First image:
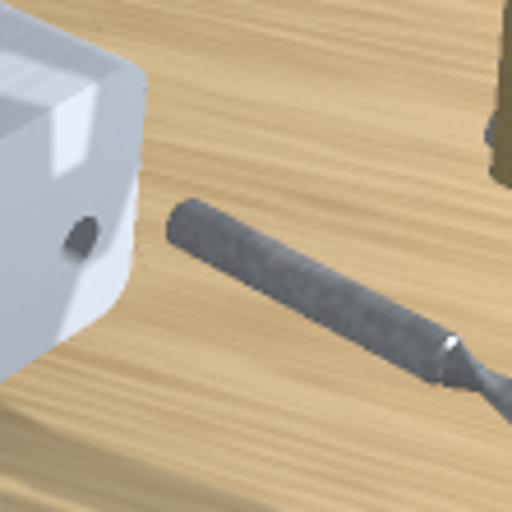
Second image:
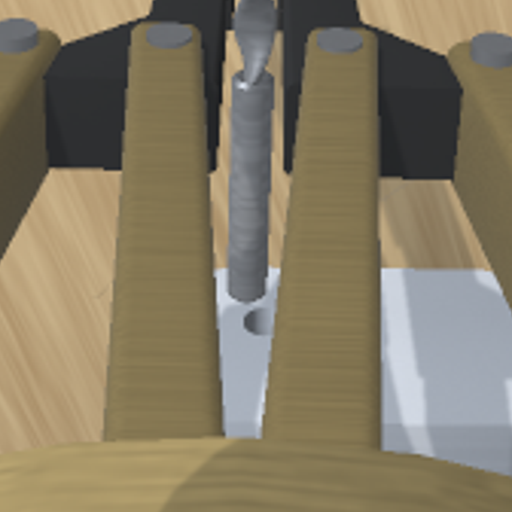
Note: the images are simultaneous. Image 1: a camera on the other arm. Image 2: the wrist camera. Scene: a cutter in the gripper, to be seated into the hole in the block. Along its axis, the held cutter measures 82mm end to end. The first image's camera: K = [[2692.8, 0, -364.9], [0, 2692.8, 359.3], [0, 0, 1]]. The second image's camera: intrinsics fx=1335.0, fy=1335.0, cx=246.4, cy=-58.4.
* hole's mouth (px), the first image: (80, 242)
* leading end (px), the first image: (179, 219)
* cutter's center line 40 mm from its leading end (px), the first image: (474, 376)
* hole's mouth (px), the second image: (264, 321)
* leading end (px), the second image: (246, 292)
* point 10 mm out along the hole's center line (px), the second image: (264, 270)
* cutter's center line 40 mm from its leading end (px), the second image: (253, 56)
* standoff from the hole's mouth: 11.9 mm
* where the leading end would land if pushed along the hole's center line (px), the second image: (246, 355)
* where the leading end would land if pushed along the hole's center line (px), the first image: (98, 178)
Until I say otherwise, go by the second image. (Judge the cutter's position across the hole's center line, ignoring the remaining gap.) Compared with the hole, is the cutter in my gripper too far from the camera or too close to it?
It's too close to the camera.
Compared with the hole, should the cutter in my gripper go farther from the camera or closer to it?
It should go farther from the camera.
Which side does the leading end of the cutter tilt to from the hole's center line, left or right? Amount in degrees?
left, 1 degree
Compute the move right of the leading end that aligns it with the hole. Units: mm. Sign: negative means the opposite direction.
2.7
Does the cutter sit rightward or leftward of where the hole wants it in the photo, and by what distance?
Leftward, 2.7 mm
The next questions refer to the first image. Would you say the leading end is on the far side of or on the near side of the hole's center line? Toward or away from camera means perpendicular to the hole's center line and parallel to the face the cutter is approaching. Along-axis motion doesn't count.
near side
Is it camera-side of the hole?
Yes.
